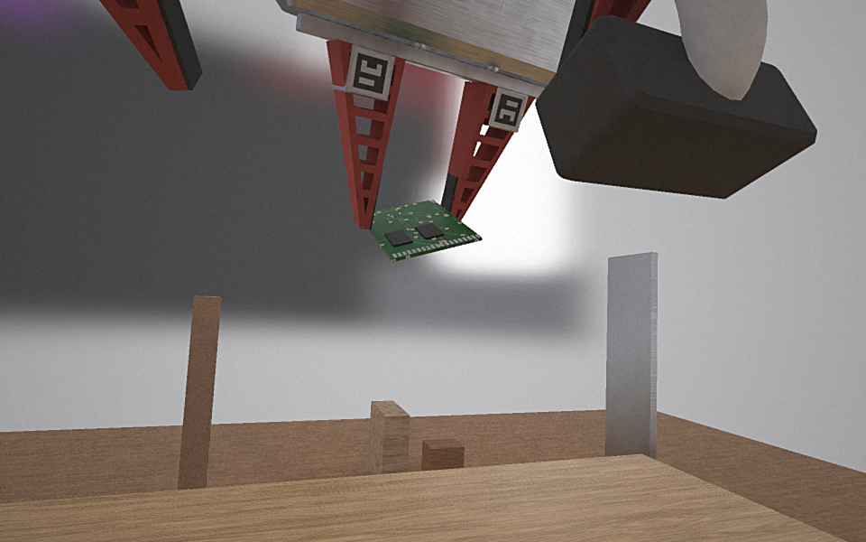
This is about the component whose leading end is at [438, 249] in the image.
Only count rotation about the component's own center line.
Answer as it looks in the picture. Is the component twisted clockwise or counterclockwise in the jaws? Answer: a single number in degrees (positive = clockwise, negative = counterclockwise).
-20

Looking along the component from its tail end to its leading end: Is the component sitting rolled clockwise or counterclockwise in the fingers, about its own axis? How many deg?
clockwise, 20°
